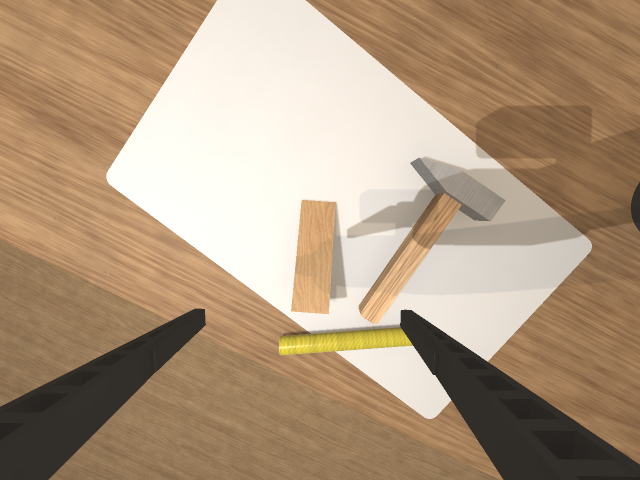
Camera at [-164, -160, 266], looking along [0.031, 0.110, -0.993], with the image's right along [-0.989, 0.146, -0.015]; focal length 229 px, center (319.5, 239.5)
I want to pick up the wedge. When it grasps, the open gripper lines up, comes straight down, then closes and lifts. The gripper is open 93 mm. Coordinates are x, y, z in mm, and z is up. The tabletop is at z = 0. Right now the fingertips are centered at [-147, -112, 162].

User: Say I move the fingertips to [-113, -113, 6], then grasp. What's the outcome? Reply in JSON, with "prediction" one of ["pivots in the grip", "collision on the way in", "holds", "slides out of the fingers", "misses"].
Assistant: {"prediction": "collision on the way in"}
